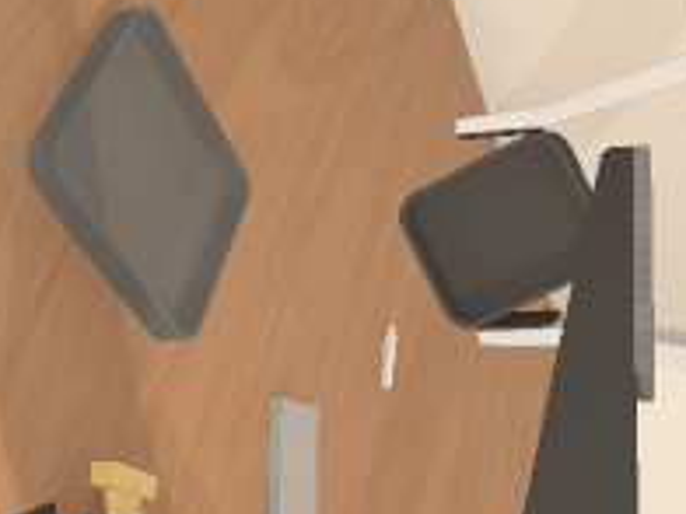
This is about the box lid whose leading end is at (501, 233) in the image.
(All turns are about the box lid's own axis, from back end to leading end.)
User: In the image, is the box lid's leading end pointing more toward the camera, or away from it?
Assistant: Toward
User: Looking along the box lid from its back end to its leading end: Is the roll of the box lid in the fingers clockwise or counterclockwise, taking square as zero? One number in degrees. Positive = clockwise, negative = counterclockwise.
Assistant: 21.2
